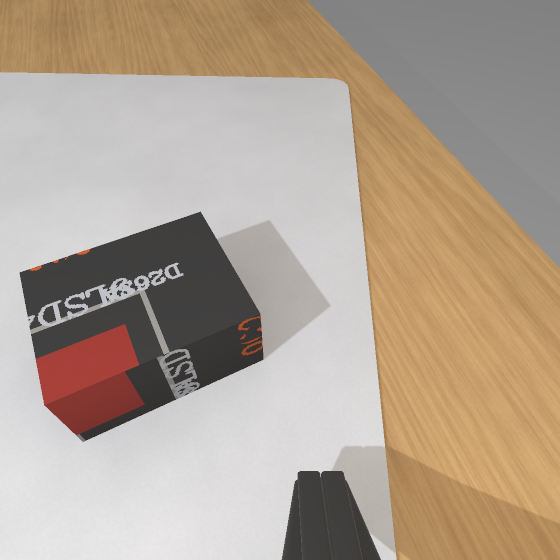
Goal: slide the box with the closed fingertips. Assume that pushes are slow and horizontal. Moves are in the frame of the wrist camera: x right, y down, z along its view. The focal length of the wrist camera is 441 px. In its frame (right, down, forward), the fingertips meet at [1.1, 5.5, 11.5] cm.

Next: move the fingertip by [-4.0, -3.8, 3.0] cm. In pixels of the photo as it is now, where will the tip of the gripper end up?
[189, 333]

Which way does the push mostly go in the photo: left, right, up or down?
up

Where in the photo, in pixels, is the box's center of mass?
[146, 317]

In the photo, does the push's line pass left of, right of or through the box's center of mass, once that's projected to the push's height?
Right of it

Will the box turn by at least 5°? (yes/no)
yes
